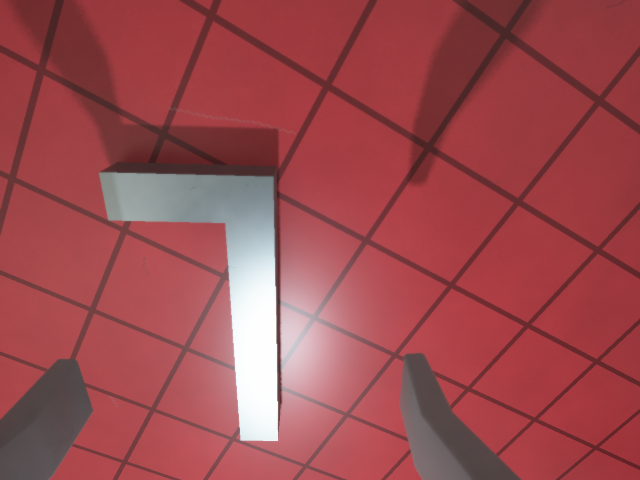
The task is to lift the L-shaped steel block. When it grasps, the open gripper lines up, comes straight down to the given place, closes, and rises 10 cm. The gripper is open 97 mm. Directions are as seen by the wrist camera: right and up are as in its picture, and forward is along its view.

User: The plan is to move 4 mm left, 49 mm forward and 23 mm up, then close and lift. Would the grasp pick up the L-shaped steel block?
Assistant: Yes

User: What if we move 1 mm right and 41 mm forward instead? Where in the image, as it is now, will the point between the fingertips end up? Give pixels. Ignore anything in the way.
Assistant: (265, 348)

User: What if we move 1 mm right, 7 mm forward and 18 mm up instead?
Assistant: (250, 321)

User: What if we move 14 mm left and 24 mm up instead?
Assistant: (198, 306)

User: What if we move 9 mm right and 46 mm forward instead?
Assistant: (286, 345)

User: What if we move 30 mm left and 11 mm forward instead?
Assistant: (161, 372)
